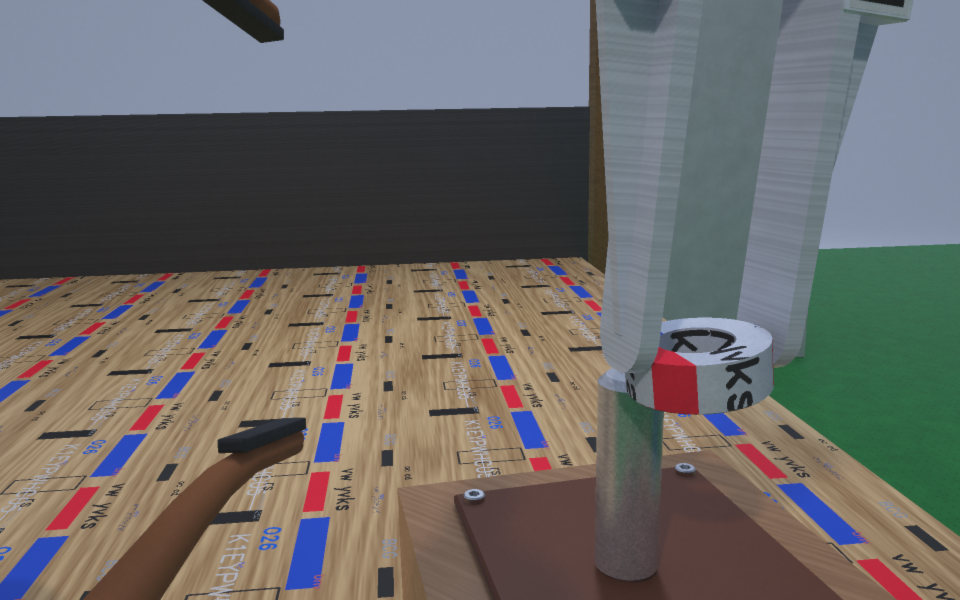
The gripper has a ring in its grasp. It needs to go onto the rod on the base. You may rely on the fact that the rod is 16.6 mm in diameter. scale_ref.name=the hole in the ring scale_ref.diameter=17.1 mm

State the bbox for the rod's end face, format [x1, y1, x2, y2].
[605, 366, 657, 382]
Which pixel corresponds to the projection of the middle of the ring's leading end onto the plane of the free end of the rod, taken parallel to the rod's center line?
[697, 402]
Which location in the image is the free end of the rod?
[631, 374]
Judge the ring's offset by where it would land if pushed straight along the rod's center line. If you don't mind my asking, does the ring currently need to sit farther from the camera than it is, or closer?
farther
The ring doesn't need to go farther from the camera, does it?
Yes, it does.
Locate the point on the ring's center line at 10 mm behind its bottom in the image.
[695, 343]
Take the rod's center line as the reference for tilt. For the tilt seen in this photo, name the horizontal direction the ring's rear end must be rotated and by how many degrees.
Right, 6°
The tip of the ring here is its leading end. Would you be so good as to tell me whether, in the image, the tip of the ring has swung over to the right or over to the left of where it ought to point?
It has swung 6° over to the right.
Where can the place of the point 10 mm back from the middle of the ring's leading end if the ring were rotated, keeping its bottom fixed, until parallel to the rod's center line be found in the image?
[700, 342]
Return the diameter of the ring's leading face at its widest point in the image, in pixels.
147 px
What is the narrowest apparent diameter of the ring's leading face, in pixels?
55 px
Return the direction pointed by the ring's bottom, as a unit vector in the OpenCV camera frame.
[0.13, 0.96, 0.26]
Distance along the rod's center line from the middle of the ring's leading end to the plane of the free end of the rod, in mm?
4.1 mm
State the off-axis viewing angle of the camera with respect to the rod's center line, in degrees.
71°
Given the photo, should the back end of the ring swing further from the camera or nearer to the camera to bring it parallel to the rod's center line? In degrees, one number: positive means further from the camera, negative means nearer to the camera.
3
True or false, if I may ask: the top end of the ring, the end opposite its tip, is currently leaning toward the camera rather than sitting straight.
True
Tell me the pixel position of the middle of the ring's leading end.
[698, 385]
